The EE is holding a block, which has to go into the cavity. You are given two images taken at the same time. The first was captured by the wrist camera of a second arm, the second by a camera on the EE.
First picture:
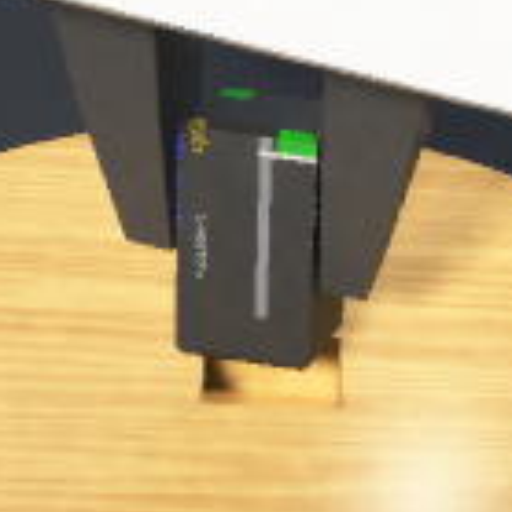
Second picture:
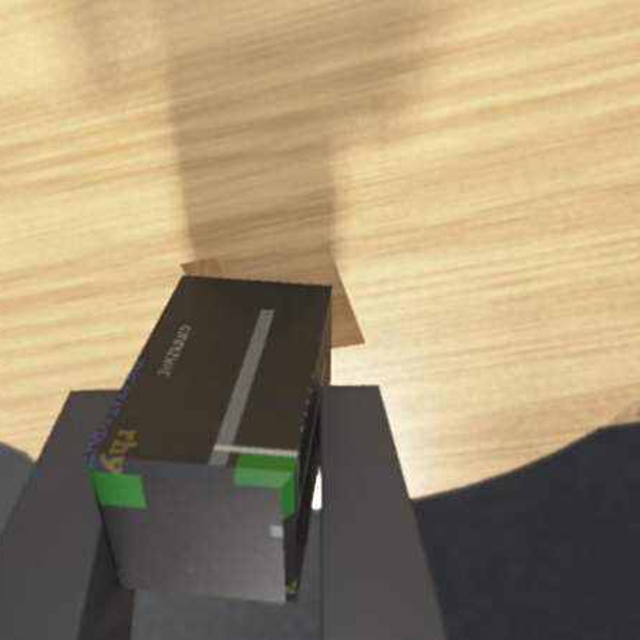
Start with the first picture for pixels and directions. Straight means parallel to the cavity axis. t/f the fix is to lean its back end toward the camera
true
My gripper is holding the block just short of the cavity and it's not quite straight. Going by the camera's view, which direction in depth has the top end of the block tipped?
Away from the camera
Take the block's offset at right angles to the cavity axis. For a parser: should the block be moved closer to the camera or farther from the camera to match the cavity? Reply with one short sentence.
It should be moved farther from the camera.
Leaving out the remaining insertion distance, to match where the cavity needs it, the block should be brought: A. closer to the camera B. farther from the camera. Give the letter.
B
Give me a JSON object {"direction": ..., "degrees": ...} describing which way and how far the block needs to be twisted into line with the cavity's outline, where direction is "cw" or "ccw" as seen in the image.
{"direction": "ccw", "degrees": 17}
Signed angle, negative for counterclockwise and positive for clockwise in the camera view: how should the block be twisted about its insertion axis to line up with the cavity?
-17°
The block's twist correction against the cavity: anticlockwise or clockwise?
The twist correction is anticlockwise.
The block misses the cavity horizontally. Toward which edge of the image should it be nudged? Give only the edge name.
right
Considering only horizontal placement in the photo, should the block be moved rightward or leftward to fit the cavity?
It should be moved rightward.
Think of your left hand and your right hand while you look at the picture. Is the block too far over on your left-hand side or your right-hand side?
It's too far over on the left-hand side.
